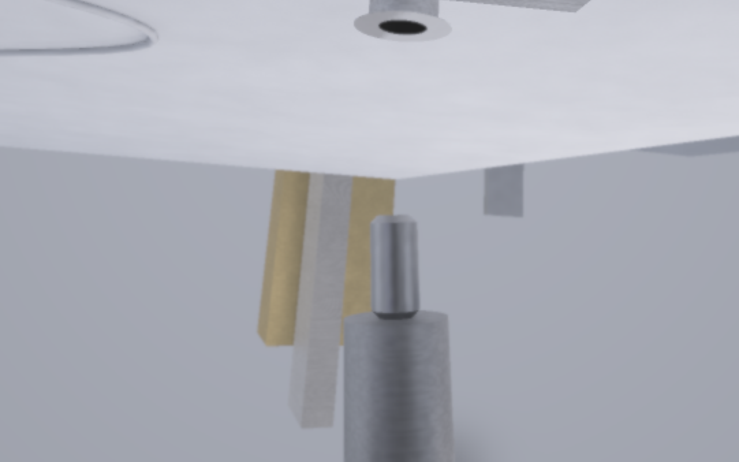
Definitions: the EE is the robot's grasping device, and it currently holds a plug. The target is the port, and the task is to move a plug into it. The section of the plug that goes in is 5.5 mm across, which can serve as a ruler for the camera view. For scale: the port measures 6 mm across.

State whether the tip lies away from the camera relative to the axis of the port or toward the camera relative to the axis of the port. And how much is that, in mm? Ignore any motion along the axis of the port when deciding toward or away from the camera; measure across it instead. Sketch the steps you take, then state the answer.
Tip at [393, 215], port at [402, 27]
Gap along the axis ≈ 22.0 mm
Pushed straight in, it lands at [404, 34]
Its miss has a component of 7.4 px away from the camera
Scale that way ≈ 2.43 px/mm
Offset = 7.4 / 2.43 = 3.0 mm
Final answer: away, 3.0 mm
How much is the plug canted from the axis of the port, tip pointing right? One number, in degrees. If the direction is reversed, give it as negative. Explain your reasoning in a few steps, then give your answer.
Tip at [393, 215]
20 mm back along its center line: [397, 407]
If it were straight, that would be at [382, 407]
The difference has a component of 15.9 px right
At about 9.28 px/mm, that's 15.9 / 9.28 = 1.7 mm
Its rear end leans asin(1.7 / 20) = 5° that way, so its tip points left
Final answer: -5
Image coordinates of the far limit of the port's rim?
[402, 34]
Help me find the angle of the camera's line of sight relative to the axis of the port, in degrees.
72 deg
